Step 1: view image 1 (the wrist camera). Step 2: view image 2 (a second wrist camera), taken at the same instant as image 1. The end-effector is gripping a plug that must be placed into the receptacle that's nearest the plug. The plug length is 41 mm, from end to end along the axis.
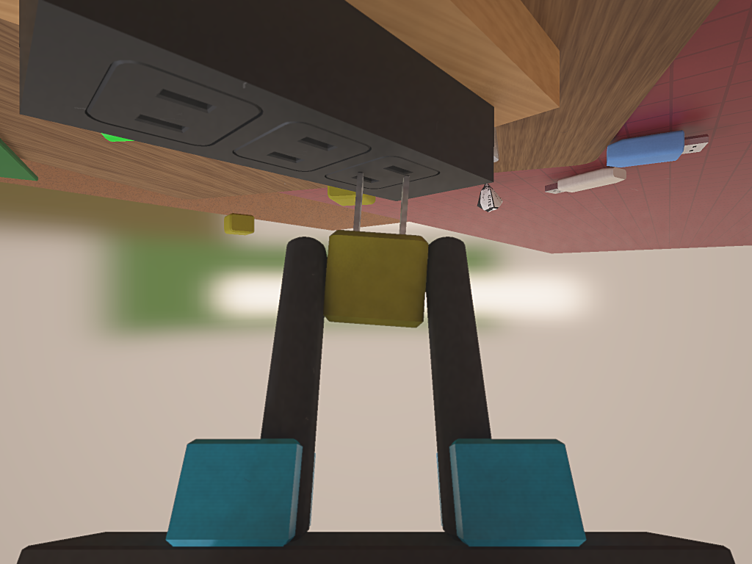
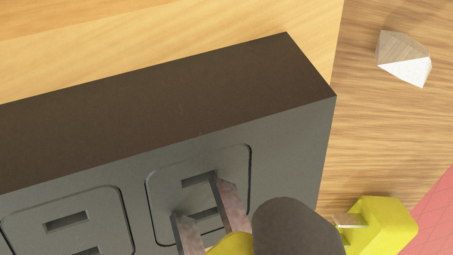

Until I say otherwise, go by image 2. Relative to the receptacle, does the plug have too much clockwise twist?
Yes.

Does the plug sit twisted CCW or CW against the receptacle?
It sits twisted 44.1° CW.

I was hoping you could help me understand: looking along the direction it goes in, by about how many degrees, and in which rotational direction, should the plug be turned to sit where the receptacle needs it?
44.1° counterclockwise

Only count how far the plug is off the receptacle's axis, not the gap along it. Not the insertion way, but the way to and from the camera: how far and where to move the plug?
1.1 mm farther from the camera

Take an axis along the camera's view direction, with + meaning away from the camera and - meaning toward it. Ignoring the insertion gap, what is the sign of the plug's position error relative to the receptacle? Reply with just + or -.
-

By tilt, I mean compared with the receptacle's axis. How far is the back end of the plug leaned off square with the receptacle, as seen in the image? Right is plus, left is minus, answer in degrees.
-5.8°

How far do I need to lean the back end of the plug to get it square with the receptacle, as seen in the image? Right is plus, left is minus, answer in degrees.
5.8°

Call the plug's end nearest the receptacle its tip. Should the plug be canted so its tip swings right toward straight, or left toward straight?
Left
